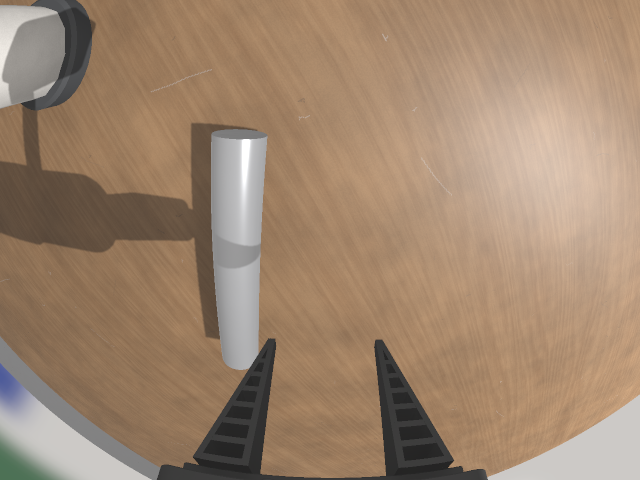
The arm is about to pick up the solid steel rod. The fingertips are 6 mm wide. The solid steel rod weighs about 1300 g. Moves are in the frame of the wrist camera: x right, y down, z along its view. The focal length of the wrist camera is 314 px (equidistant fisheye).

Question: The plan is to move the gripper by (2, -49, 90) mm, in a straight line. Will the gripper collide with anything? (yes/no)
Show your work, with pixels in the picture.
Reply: Path of the gripper's tip: (325, 343) to (326, 242)
Height above the table: 90 mm to -12 mm
After 90 mm, a finger hits the table at (363, 247).
Answer: yes

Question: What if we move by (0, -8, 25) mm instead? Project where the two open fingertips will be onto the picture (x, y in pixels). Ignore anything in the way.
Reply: (281, 315) and (367, 316)

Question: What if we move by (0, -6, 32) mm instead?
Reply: (282, 315) and (366, 316)

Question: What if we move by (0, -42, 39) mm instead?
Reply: (283, 254) and (365, 255)

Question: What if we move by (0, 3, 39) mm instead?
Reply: (284, 326) and (364, 327)
